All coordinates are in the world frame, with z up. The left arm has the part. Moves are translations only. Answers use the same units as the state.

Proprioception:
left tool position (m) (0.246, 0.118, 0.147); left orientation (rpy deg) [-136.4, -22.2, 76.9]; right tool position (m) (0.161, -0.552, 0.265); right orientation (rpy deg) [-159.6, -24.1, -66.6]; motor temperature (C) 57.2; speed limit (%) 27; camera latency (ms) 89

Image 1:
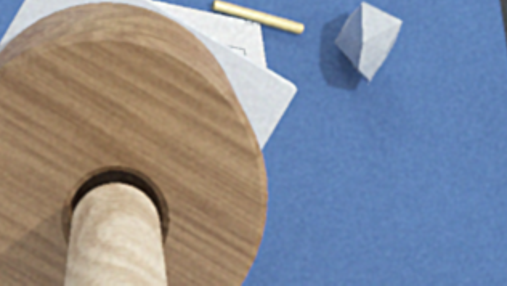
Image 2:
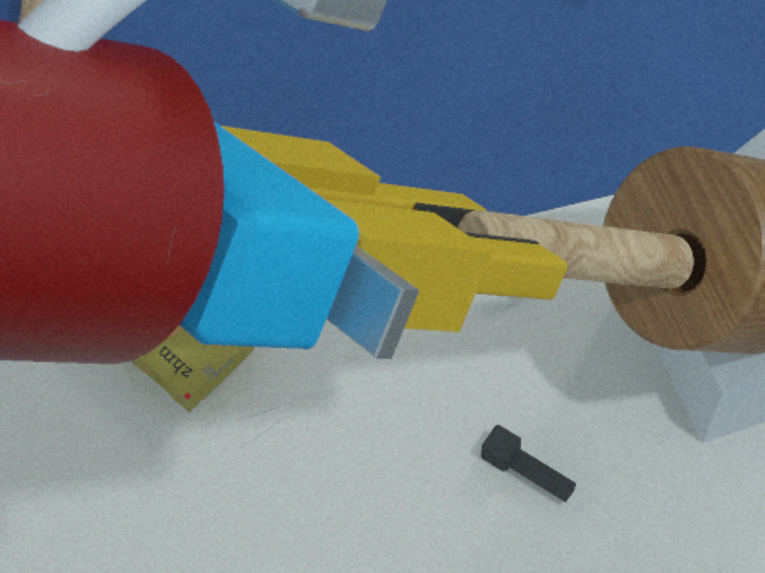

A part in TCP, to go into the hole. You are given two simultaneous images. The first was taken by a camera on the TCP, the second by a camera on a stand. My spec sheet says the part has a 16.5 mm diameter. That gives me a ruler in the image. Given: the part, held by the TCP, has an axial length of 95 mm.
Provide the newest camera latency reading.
89 ms
